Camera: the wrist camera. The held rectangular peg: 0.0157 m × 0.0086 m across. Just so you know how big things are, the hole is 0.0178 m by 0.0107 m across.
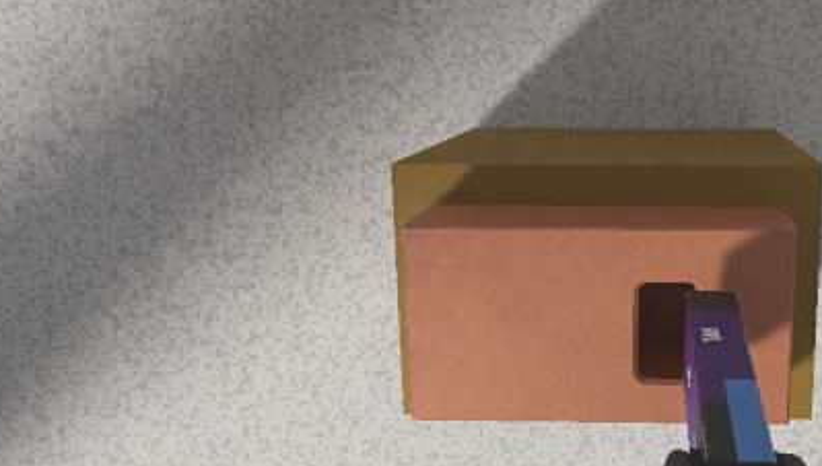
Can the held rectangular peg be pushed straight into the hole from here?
No. Tilt the held rectangular peg's rear end 6° up in the image, pivoting on its tip. Move the held rectangular peg 7.1 mm left and 1.5 mm down in the image. Then push it straight in.
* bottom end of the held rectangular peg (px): [708, 333]
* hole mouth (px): [667, 332]
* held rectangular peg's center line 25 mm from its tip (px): [717, 385]
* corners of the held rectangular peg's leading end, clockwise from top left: [686, 289], [736, 291], [730, 376], [682, 375]
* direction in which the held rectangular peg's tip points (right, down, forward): [0.02, -0.38, 0.92]
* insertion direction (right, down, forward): [0.04, -0.29, 0.96]
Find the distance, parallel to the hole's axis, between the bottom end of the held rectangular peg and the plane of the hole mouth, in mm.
Can't tell exactly when looking along the axis: probably 0 to 18 mm. A side view would help.
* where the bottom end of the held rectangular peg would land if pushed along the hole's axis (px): [707, 324]
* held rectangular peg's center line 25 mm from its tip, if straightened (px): [714, 370]
